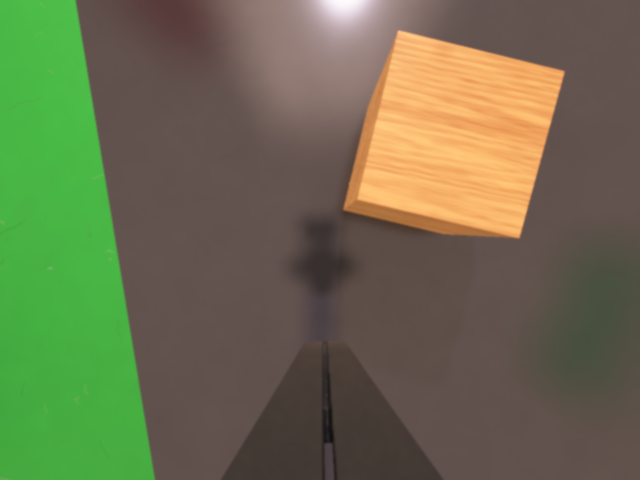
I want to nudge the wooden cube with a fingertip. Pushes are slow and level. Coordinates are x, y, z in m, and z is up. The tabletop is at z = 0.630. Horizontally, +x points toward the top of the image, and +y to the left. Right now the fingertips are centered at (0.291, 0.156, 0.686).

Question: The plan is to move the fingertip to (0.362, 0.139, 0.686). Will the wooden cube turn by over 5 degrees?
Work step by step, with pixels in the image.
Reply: The push goes from (324, 351) to (368, 173).
In the image, it goes mostly up.
The center of mass is at (426, 157). Projected to the push's height, it's at (452, 141).
The push's line passes left of the center of mass.
Pushing up, left of the center of mass, turns it clockwise.
Answer: Yes.

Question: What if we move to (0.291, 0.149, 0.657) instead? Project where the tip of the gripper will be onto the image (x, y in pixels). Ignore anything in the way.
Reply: (338, 325)

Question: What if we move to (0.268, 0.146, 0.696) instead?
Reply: (353, 427)

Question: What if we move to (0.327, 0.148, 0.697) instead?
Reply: (348, 266)

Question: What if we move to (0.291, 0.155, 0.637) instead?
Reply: (325, 312)

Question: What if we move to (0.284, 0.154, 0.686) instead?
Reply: (329, 368)

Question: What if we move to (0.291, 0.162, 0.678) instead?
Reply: (310, 343)

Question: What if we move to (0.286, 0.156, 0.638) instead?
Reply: (323, 322)

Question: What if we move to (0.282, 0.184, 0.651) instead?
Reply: (271, 337)
